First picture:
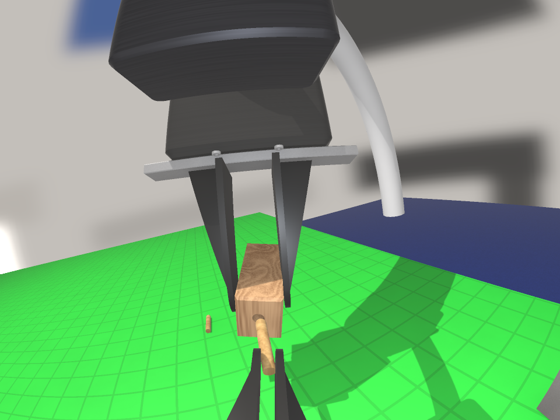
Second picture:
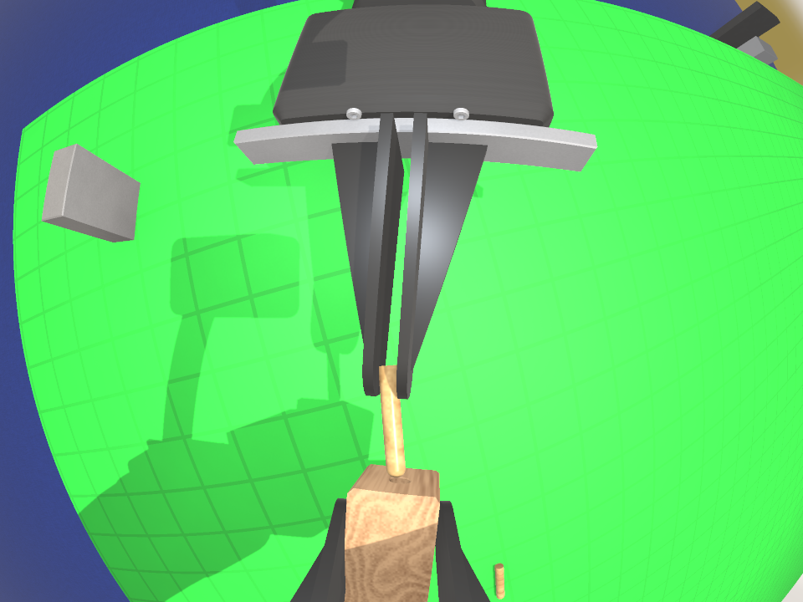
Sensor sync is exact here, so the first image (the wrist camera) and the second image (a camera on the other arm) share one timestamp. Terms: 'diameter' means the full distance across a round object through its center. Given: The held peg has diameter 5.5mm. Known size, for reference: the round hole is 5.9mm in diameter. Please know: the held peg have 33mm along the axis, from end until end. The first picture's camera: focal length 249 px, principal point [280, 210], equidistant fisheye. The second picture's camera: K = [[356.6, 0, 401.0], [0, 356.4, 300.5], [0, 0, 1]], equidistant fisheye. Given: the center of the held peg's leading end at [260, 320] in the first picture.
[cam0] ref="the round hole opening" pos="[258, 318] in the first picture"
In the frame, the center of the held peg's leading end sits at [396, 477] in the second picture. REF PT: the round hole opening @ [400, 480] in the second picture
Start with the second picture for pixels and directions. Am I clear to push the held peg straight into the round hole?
No. Tilt the held peg's tail end 9° right, pivoting on its tip. Shift the held peg 1 mm right and 1 mm toward the camera. Then guide it straight in.
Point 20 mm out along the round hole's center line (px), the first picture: [256, 347]
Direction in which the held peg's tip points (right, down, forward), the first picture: [-0.17, -0.29, 0.94]
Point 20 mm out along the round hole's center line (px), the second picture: [405, 413]
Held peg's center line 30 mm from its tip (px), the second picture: [388, 375]
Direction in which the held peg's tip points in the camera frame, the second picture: [0.08, 0.98, -0.19]
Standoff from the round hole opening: 1 mm
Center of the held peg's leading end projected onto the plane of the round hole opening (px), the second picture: [396, 479]
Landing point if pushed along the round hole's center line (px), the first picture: [260, 319]
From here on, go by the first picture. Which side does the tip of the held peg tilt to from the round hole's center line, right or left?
Left
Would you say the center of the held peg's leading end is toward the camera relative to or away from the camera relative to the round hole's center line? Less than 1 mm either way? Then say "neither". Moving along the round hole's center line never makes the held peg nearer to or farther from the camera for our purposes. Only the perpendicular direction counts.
neither
